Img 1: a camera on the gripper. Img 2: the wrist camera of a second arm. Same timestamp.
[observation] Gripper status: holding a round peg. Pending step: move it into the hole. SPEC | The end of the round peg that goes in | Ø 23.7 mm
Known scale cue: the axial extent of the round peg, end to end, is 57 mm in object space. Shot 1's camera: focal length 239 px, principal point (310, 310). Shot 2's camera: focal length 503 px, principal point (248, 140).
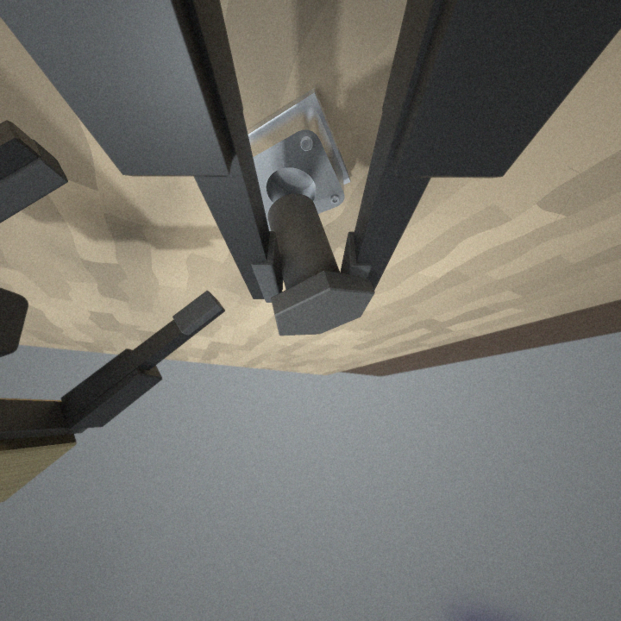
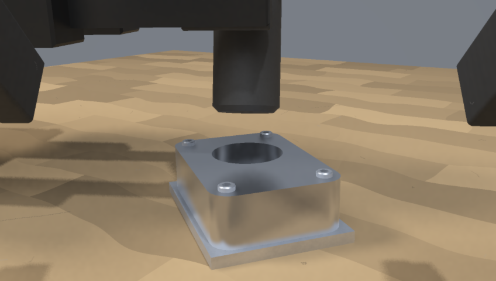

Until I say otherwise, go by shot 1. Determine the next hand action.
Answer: Swing the round peg's tail end 15 degrees to the left and 2 degrees further from the camera, pivoting on its tip. Then push it straight in.
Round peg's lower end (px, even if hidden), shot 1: (291, 212)
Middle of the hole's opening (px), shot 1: (291, 191)
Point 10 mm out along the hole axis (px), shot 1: (290, 205)
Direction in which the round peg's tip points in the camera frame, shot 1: [-0.26, -0.88, 0.40]
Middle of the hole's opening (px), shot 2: (247, 152)
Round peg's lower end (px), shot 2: (245, 112)
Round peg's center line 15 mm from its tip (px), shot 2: (246, 69)
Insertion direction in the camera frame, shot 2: [0.02, 0.96, 0.28]
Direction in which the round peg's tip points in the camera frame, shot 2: [-0.02, 1.00, 0.01]
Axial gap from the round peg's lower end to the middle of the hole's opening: 1.46 cm
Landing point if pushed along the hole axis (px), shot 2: (246, 152)
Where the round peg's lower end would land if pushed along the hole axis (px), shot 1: (292, 190)
